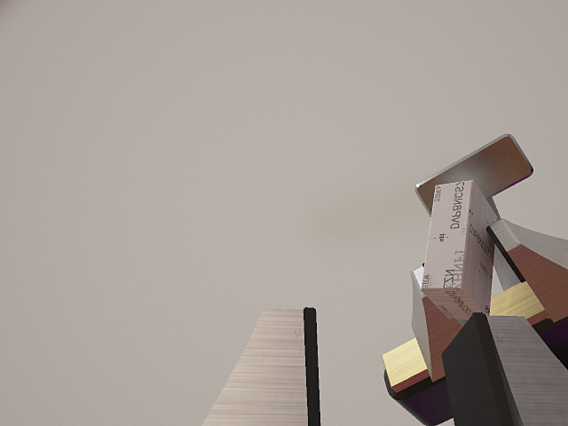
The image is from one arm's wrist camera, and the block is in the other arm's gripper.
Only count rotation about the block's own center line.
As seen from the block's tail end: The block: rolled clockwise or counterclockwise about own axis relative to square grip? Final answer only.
Counterclockwise
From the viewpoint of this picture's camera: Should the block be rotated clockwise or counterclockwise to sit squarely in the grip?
Counterclockwise
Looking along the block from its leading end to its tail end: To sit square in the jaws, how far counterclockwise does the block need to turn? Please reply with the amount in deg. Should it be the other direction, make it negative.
31
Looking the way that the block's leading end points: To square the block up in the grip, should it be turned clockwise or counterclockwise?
Clockwise
